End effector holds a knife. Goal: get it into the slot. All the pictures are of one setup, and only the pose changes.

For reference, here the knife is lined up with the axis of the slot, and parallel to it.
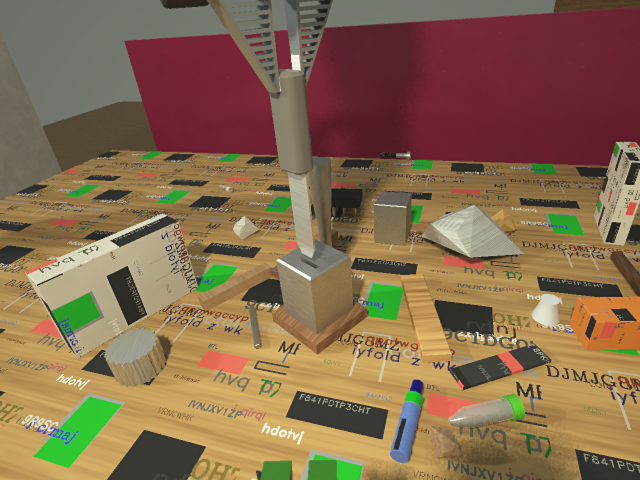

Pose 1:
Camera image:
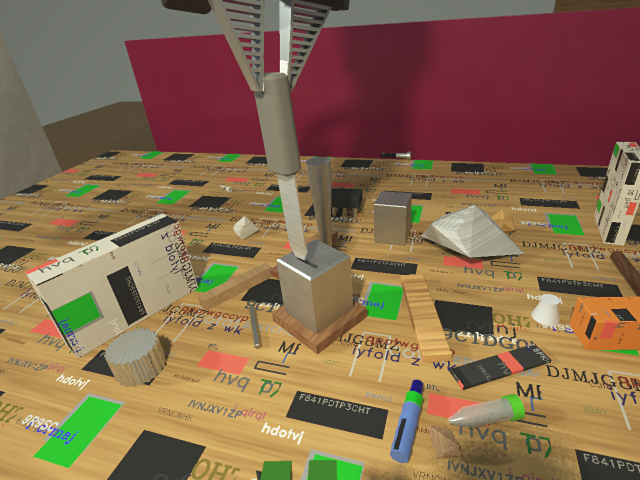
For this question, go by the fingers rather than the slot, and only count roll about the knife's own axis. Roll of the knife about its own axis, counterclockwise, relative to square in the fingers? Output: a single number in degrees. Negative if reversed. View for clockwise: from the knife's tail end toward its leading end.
-0.6
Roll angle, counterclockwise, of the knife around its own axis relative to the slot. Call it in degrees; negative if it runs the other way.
0.0
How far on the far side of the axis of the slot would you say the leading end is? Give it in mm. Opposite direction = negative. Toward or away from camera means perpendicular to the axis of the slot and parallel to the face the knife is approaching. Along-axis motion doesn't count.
-0.2
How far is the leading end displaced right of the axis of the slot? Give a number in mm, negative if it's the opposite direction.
-5.1
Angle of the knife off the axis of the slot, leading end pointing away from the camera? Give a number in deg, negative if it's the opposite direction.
-2.5
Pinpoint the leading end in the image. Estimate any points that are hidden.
(299, 258)
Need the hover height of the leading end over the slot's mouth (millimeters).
4.6

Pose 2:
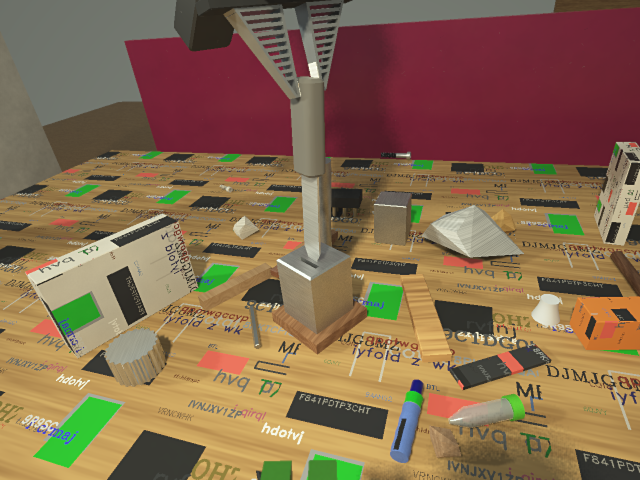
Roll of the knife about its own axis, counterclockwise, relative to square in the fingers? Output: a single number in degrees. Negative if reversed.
-6.5
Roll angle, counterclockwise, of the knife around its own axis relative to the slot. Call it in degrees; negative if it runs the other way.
-6.5
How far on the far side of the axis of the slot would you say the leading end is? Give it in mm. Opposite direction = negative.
+3.0
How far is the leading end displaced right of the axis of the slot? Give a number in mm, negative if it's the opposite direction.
+3.7
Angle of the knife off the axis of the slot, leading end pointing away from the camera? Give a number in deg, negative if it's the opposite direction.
-3.3
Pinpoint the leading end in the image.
(312, 259)
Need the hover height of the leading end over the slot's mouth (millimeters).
0.3

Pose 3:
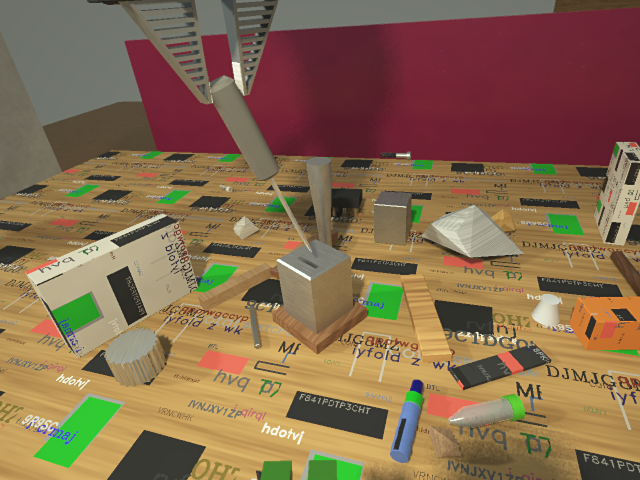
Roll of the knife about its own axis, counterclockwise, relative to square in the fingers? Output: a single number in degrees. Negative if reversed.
-22.0
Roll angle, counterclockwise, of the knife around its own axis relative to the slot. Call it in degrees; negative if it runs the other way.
-20.9
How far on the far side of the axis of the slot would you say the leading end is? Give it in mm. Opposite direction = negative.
-0.7
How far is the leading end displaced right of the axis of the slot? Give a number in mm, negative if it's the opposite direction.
+1.9
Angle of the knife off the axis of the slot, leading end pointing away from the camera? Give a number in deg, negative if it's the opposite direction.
+5.1
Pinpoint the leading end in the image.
(309, 248)
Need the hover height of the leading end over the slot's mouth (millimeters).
11.4

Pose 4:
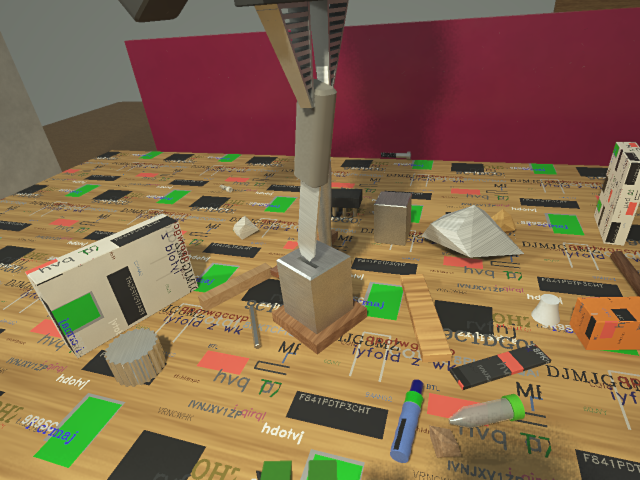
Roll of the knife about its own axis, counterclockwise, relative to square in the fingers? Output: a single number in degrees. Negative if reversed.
-25.1
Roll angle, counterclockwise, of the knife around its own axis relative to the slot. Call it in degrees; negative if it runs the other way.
-2.9
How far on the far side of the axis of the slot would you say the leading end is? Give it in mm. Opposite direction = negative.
+2.0
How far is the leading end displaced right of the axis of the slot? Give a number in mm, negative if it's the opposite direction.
-1.1
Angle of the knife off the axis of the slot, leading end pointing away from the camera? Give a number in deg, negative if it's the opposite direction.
+9.0
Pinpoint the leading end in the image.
(305, 257)
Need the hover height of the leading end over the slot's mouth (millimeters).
2.7

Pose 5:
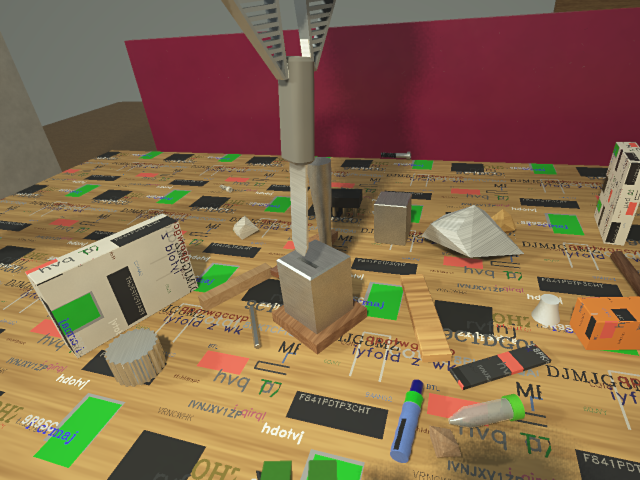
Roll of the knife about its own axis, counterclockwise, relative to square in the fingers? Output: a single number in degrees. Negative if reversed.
-7.2
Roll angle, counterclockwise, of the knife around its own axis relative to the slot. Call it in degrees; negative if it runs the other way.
-7.1
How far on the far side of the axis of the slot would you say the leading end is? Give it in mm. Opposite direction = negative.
-8.2
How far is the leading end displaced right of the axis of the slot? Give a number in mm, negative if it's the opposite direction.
-4.4
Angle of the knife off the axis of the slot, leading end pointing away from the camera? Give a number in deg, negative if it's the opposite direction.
-3.8
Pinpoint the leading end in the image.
(300, 253)
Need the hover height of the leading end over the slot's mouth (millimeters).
13.1

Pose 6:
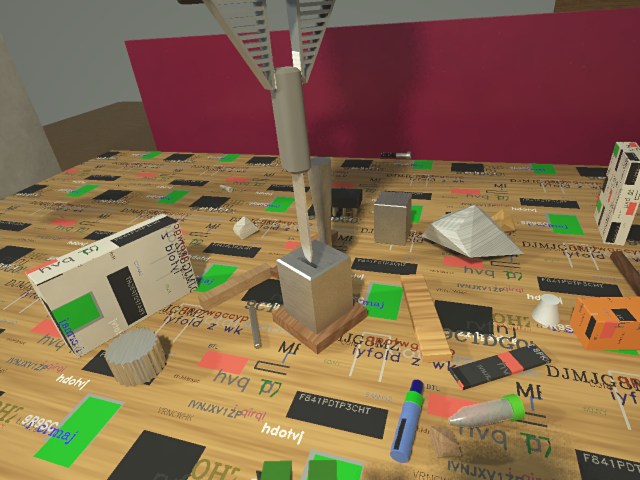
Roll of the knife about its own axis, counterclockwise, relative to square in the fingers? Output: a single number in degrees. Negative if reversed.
-11.4
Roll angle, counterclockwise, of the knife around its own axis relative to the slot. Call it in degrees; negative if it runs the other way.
-18.6
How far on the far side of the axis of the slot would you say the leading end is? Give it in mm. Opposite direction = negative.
-7.9
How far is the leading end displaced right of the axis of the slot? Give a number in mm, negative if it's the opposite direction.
+0.3
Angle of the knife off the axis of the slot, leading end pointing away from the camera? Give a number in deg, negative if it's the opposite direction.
-3.7
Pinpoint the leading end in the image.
(307, 259)
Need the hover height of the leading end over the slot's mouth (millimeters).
7.6

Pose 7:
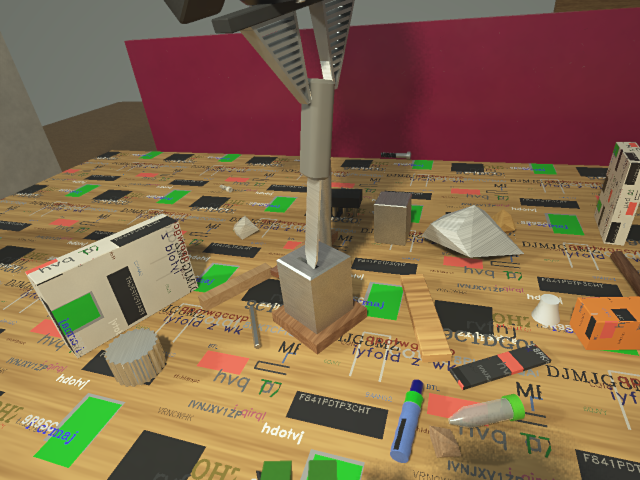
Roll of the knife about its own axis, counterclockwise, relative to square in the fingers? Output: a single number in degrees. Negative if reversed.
-20.0
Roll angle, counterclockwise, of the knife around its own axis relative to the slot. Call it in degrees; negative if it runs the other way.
-16.4
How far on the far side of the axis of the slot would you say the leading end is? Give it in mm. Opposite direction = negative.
-6.7
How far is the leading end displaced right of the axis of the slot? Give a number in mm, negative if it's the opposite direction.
+1.7
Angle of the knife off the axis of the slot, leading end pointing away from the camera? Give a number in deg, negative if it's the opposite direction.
-7.3
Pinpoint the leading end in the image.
(310, 266)
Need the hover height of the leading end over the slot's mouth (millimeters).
1.0
